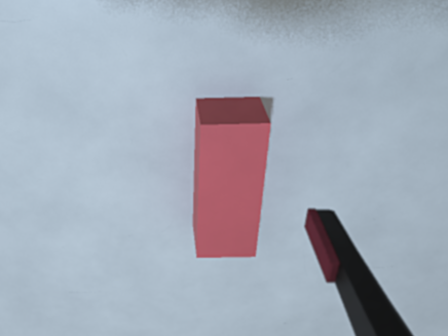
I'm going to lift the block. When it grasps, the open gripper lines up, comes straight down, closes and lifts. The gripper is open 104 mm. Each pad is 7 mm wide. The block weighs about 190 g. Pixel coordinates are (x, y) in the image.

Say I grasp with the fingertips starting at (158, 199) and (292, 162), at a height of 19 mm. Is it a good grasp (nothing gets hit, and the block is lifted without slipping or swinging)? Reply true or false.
true
